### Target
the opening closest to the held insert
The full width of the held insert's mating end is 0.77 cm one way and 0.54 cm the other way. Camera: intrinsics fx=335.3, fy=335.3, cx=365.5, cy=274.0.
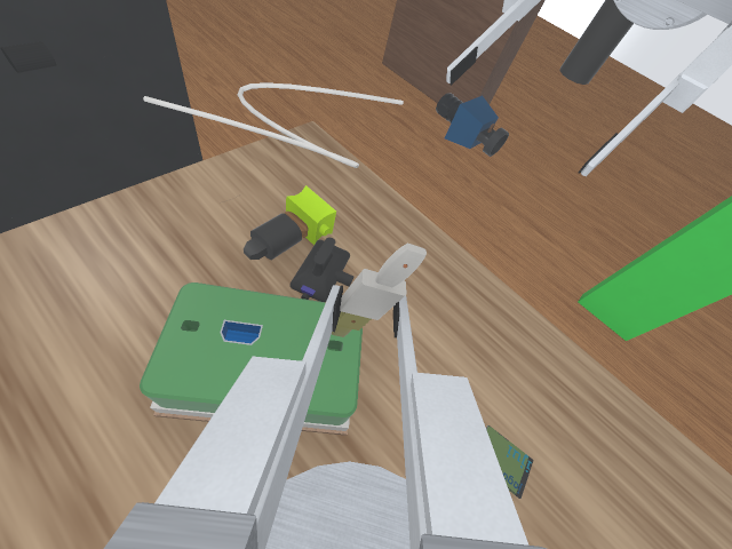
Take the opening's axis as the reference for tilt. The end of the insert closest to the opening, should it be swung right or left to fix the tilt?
It should be swung right.
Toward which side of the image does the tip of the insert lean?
Left
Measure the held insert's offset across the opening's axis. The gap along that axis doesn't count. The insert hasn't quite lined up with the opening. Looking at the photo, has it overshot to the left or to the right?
It has overshot to the left.
